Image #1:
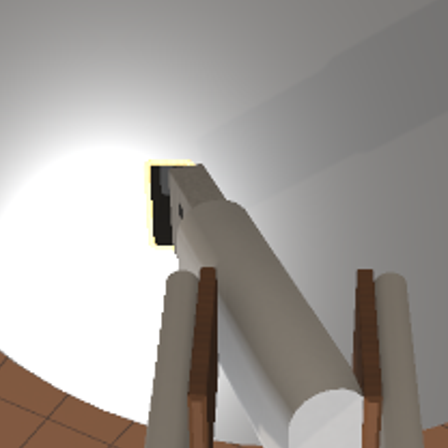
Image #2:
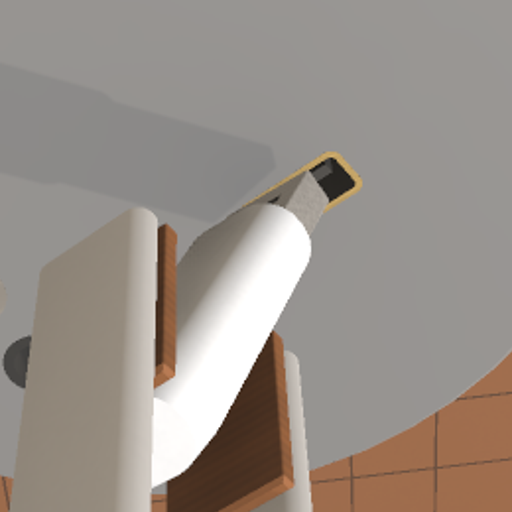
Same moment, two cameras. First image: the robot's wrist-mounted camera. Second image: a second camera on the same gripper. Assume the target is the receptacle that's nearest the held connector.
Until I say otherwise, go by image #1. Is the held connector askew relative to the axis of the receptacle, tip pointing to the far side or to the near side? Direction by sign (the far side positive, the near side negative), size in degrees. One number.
10

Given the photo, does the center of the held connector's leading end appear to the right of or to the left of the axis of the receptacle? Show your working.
Tip at (187, 207), receptacle at (171, 205)
Gap along the axis ≈ 3.0 mm
Pushed straight in, it lands at (189, 194)
Its miss has a component of 15.8 px right
Scale that way ≈ 7.81 px/mm
Offset = 15.8 / 7.81 = 2.0 mm
Final answer: Right

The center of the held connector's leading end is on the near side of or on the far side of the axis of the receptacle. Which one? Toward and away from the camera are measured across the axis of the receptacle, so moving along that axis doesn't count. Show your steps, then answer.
Image #1: tip at (187, 207), receptacle at (171, 205)
Image #2: tip at (277, 208), receptacle at (300, 198)
Let g be the gap along the axis, d the offset away from image #1's camera, and s the offset to the right in image #1
s ≈ 2.0 mm
In image #1 it looks 0.0 mm out along the axis: 0.57 g + 0.82 d - 0.01 s = 0.0
In image #2 it looks 0.9 mm out along the axis: 0.57 g - 0.32 d - 0.75 s = 0.9
Solving: g = 3.0 mm, d = -2.1 mm
Final answer: Near side

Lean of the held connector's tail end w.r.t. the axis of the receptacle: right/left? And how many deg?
18° right
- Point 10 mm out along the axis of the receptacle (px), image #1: (165, 251)
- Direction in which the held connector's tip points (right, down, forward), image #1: [-0.35, -0.46, 0.82]
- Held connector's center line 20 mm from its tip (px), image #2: (230, 284)
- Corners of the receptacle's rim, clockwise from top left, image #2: (243, 212), (331, 154), (358, 184), (270, 240)
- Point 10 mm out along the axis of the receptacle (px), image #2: (306, 249)
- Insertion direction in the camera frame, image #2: [-0.02, -0.59, 0.81]
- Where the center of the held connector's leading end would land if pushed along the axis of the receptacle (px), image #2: (276, 193)

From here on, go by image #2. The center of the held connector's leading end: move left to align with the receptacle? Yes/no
No
